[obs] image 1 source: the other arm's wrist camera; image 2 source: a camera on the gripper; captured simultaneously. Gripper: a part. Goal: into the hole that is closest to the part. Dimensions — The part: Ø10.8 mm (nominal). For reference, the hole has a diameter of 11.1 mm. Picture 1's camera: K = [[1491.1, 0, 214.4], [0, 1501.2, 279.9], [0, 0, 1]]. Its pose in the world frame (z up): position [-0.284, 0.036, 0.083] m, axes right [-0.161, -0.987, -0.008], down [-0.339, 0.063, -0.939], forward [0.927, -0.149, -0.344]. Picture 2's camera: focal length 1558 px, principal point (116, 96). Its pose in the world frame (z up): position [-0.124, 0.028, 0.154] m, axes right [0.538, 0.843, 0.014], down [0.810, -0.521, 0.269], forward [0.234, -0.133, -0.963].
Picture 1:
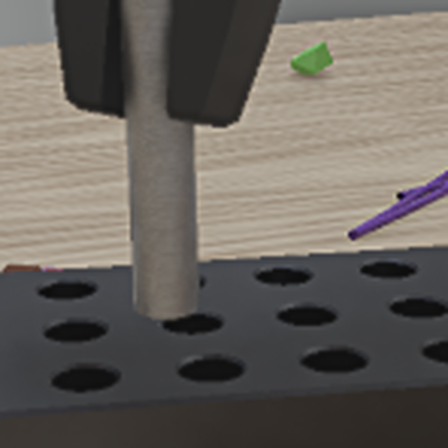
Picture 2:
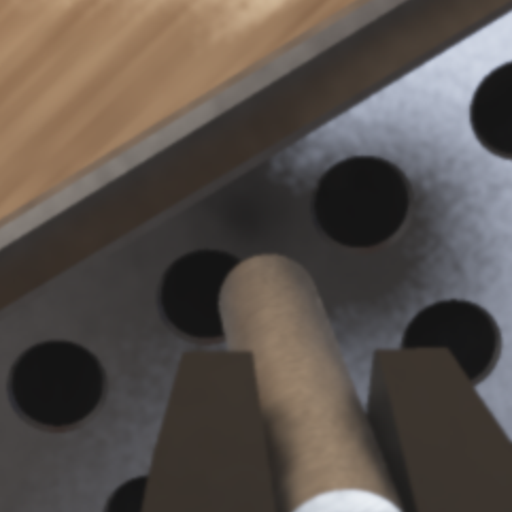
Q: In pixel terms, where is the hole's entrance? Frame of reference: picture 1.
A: (210, 368)
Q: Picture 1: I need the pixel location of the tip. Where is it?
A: (166, 305)
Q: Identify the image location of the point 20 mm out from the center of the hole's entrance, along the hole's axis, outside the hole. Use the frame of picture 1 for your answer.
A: (209, 255)
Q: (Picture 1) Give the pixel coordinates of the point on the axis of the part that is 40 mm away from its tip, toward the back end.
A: (157, 65)
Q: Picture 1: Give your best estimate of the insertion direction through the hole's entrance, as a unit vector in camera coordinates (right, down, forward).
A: [0.01, 0.94, 0.34]
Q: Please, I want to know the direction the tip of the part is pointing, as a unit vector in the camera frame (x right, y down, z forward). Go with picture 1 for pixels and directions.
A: [0.02, 0.92, 0.38]
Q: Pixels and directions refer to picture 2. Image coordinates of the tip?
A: (268, 301)
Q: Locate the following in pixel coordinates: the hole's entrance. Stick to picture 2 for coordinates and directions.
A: (207, 297)
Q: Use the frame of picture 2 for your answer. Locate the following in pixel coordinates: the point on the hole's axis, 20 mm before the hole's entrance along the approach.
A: (220, 371)
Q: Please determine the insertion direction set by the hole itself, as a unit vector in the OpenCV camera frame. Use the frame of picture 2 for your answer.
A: [-0.01, -0.27, 0.96]
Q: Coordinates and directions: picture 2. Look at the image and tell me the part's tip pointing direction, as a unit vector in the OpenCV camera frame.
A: [-0.01, -0.23, 0.97]
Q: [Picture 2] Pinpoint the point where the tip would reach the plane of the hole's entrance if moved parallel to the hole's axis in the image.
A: (257, 260)
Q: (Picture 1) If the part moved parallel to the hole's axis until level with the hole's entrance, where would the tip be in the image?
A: (168, 373)
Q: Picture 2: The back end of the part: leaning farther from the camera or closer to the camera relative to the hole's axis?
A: closer
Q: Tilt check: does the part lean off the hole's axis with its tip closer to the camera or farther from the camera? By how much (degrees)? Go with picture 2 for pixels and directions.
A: farther, 2°
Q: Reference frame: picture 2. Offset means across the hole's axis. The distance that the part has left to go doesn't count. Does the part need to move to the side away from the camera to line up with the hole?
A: Yes
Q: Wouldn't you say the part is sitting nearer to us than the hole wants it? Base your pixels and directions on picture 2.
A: Yes
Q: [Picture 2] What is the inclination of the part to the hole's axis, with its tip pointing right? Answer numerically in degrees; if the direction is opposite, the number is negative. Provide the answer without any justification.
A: -1
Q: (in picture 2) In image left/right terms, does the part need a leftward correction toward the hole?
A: Yes
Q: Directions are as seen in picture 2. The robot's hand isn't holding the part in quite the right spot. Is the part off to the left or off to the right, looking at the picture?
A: It's off to the right.
